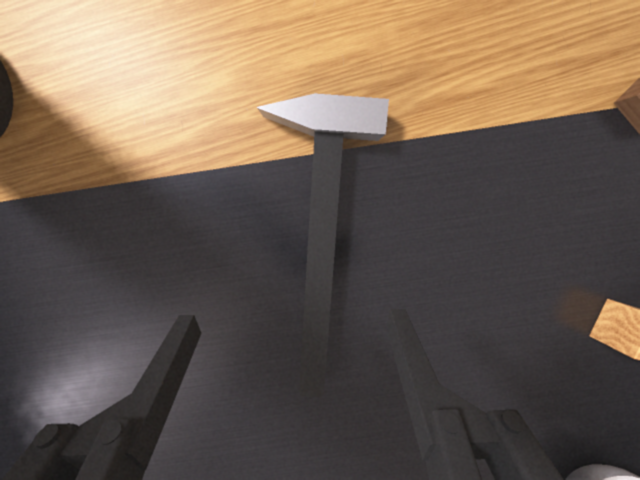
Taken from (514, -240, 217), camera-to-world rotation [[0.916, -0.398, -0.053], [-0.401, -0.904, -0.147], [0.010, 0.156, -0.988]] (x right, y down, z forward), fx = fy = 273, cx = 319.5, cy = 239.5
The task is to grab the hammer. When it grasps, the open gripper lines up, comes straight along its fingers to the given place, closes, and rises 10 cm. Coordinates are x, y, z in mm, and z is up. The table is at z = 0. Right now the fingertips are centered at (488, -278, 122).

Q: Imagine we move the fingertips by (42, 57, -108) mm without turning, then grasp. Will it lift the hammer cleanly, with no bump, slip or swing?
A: Yes.

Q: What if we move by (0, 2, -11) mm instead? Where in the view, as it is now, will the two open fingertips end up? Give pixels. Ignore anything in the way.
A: (207, 306) and (379, 301)

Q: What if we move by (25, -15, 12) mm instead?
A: (272, 350) and (485, 344)

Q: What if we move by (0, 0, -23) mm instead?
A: (220, 301) and (375, 296)

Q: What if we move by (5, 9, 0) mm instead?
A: (198, 297) and (391, 291)
